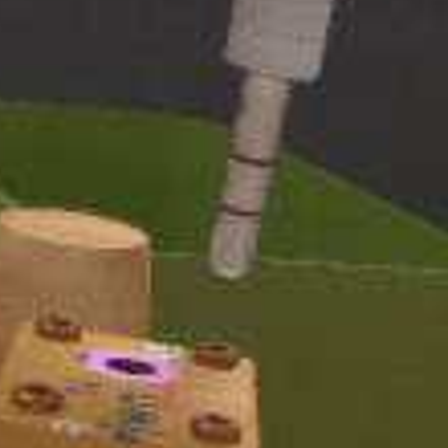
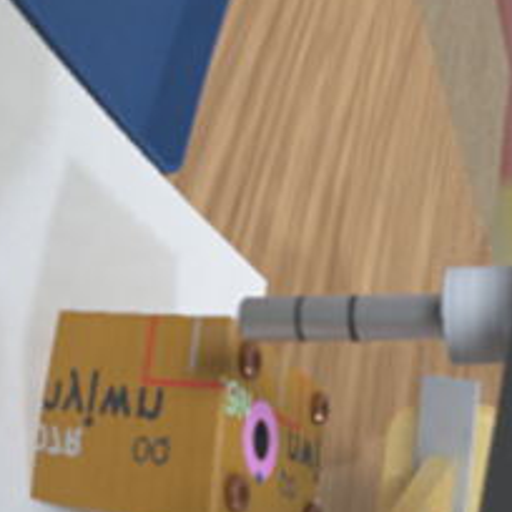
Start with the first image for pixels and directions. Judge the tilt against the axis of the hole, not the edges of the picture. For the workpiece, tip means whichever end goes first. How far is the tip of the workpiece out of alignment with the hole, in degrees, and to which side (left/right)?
2 degrees, left
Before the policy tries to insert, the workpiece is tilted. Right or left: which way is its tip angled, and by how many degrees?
Left, 2 degrees
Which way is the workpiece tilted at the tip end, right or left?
Left
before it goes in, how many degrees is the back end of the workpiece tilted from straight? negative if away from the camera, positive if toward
+4°
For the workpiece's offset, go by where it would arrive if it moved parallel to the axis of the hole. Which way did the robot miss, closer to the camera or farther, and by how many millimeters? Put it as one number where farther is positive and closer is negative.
+28 mm
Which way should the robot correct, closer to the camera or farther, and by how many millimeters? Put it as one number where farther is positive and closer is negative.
-28 mm
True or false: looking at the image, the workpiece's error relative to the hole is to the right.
True
